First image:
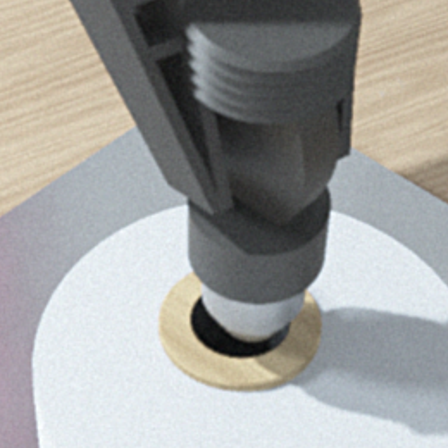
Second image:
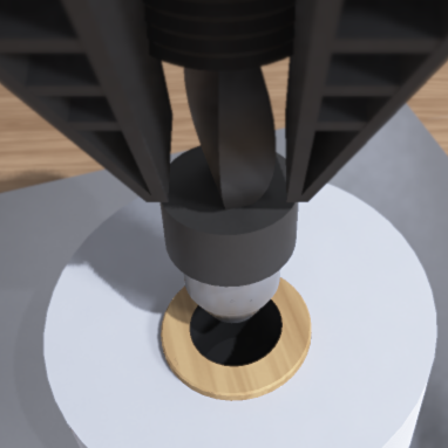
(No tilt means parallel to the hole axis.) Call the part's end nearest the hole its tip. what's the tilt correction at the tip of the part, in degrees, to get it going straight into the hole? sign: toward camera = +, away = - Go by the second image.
-2.4°
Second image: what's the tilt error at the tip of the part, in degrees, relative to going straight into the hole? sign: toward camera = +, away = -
+2.4°
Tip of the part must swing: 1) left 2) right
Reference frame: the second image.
2
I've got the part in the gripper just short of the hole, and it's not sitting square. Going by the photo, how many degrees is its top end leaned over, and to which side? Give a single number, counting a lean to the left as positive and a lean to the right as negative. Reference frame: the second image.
-2.7°
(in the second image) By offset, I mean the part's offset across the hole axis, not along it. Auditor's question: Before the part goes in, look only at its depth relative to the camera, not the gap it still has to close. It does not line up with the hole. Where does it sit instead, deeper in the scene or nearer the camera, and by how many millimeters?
Deeper in the scene, 3.4 mm
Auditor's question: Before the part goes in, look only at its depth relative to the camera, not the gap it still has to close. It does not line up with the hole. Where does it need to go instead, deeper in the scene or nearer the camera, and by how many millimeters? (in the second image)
Nearer the camera, 3.4 mm
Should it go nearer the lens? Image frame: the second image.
Yes
